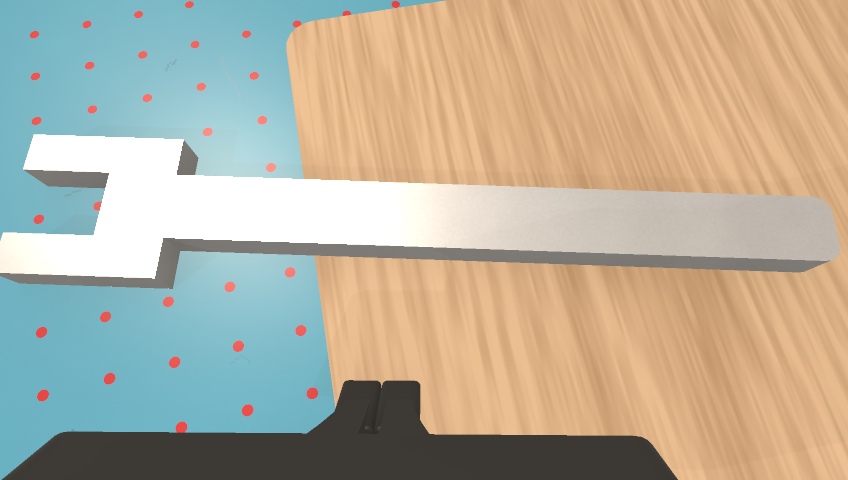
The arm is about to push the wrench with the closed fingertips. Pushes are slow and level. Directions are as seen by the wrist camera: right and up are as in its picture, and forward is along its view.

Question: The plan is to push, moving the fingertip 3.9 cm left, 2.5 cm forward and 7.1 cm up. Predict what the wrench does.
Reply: It slides, and turns clockwise by about 15° (seen from above).

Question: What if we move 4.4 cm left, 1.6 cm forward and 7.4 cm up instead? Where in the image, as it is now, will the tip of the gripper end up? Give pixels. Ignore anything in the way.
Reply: [234, 129]
